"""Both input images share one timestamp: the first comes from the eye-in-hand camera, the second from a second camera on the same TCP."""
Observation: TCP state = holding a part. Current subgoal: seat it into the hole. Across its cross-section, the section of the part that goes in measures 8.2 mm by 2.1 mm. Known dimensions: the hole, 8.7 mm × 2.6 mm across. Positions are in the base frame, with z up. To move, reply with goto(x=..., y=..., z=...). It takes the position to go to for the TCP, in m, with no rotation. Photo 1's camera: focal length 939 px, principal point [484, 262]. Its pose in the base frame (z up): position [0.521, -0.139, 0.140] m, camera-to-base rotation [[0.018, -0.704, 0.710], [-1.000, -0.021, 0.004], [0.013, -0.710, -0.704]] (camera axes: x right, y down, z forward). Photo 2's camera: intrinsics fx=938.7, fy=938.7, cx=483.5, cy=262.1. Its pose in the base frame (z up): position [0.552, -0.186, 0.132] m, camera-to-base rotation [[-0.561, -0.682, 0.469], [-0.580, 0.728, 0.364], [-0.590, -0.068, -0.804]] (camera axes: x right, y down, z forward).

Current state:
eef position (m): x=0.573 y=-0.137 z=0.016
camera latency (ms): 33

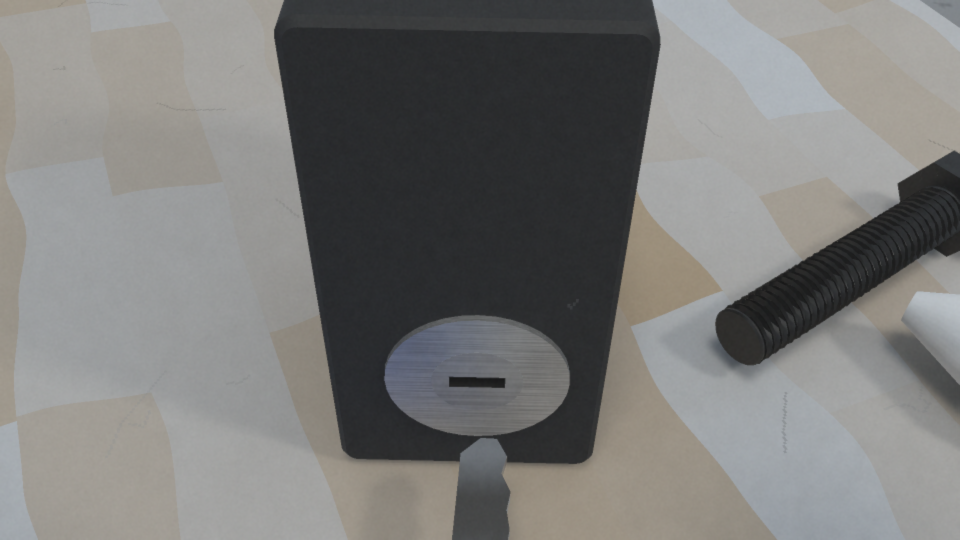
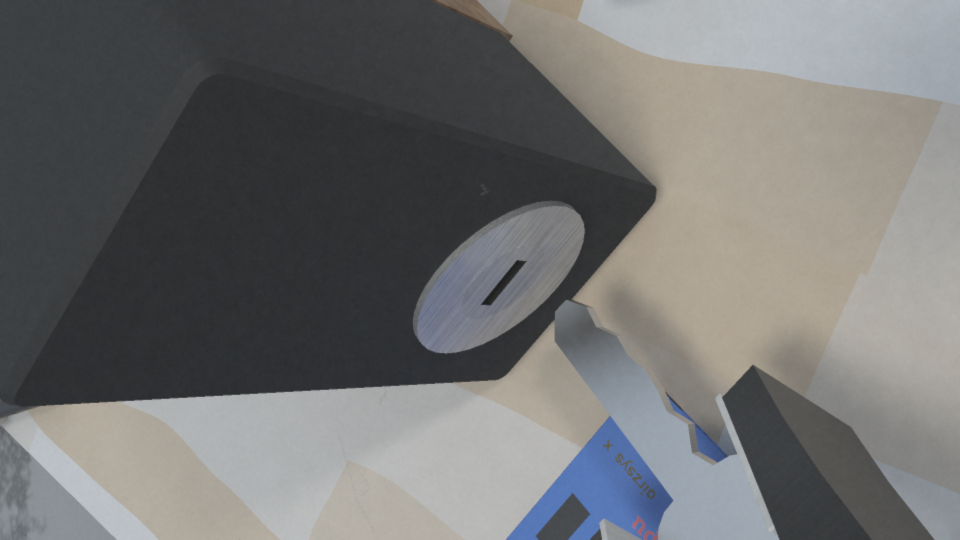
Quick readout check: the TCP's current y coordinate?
-0.137
